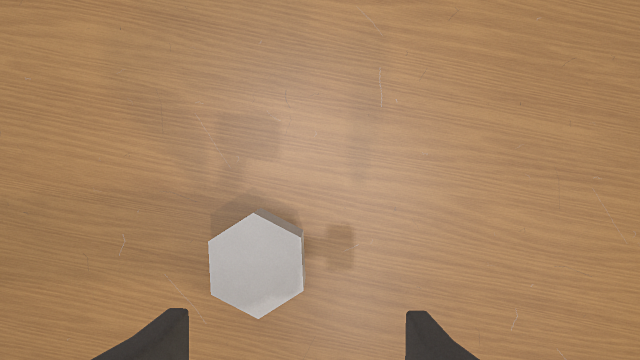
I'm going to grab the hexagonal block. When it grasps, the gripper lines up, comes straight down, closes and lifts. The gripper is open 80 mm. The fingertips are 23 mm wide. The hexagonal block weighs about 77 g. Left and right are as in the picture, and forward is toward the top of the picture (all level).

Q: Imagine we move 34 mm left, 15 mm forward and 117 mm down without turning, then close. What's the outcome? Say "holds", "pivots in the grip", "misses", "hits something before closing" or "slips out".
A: holds

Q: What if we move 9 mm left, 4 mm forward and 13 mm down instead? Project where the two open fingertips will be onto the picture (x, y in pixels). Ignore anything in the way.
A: [178, 316] and [377, 318]

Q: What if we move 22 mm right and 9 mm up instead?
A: [243, 351] and [475, 354]
